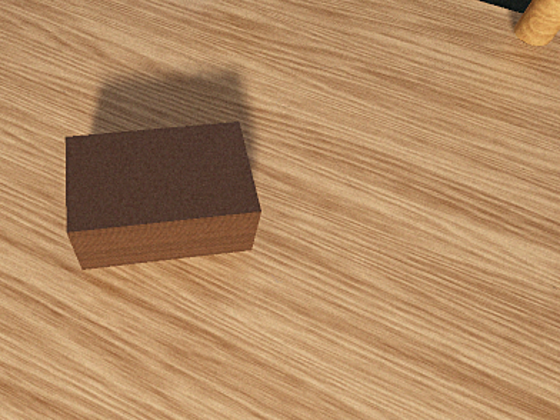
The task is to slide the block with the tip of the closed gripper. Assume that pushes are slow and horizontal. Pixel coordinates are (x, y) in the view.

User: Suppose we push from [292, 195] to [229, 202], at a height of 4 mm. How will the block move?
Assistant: It slides along with almost no turn.
